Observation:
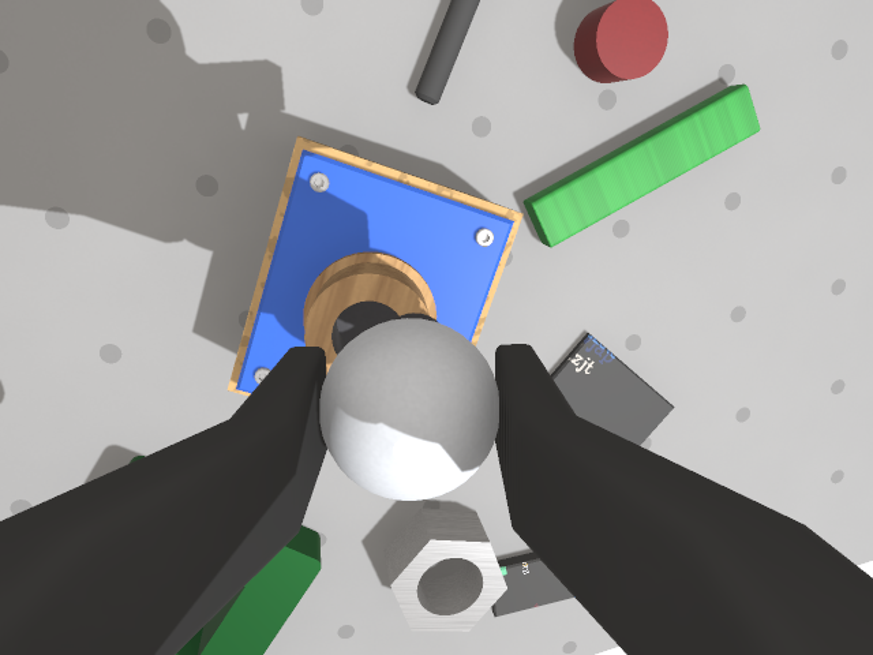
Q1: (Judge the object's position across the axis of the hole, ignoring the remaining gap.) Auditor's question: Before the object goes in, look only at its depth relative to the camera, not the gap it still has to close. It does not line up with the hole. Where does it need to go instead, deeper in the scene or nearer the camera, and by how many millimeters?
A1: Nearer the camera, 1.3 mm
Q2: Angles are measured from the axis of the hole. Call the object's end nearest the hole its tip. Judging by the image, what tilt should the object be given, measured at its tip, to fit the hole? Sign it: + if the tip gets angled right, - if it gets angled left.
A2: -4°
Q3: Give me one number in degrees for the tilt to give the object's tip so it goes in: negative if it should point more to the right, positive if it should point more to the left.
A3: +4°
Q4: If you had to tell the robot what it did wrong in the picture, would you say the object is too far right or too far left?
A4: I'd say it's too far right.
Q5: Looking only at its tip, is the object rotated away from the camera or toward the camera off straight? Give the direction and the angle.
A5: Toward the camera, 2°
